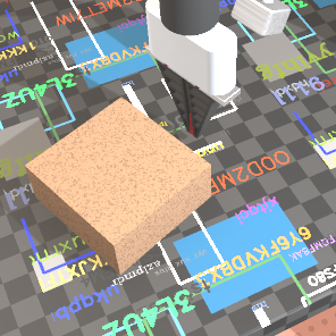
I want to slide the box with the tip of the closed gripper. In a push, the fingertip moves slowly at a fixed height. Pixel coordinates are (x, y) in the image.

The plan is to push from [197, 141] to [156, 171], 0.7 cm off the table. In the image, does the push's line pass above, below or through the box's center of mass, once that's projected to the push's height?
Through it

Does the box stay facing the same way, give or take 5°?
Yes
